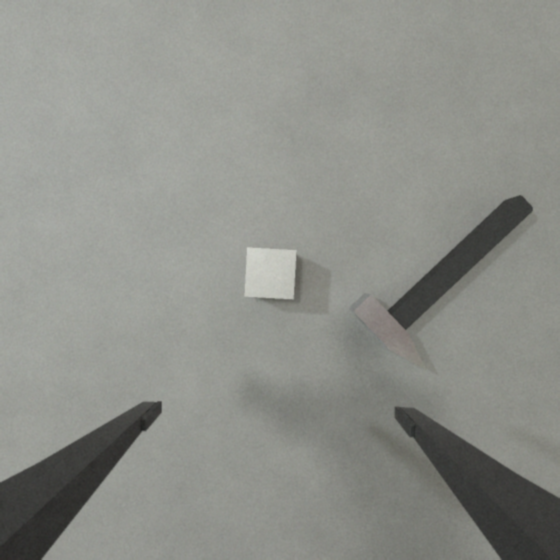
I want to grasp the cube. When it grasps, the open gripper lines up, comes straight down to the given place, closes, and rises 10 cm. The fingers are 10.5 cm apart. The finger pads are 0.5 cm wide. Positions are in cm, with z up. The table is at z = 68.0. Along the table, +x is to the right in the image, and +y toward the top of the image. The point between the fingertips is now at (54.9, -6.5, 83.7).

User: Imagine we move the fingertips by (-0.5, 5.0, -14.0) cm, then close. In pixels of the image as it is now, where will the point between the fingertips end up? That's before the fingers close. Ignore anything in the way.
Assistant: (274, 284)

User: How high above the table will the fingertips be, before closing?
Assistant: 1.7 cm

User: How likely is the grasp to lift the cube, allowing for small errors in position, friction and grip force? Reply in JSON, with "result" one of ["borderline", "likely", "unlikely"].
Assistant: {"result": "likely"}
